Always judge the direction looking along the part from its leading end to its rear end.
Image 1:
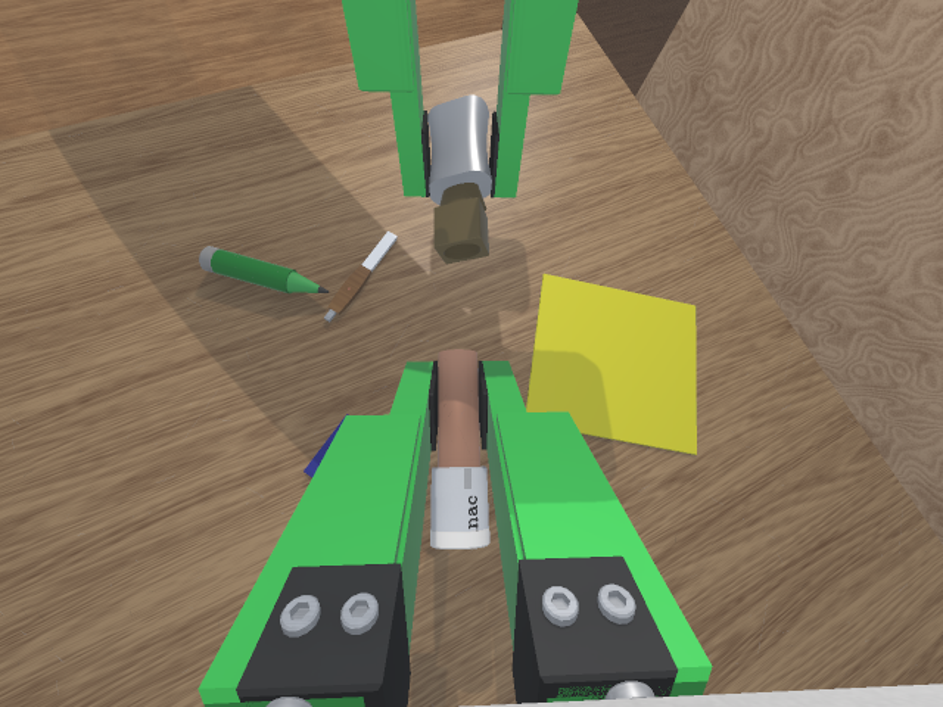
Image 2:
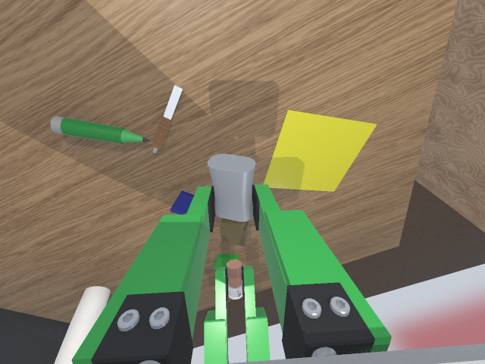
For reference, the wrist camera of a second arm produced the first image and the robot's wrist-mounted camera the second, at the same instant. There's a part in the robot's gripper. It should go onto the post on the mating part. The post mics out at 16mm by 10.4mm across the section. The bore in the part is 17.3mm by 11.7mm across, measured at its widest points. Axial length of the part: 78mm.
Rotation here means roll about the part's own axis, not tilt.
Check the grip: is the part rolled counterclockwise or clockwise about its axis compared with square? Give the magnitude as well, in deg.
19° counterclockwise
